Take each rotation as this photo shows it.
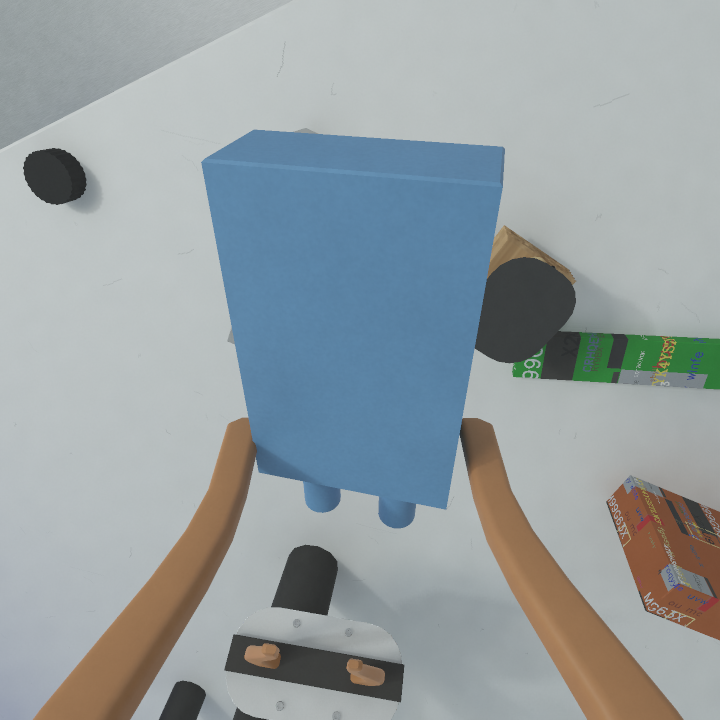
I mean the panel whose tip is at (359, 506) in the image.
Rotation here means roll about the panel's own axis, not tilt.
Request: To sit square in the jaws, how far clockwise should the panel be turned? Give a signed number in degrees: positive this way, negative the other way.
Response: -13.6
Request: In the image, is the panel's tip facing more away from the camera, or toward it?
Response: Away
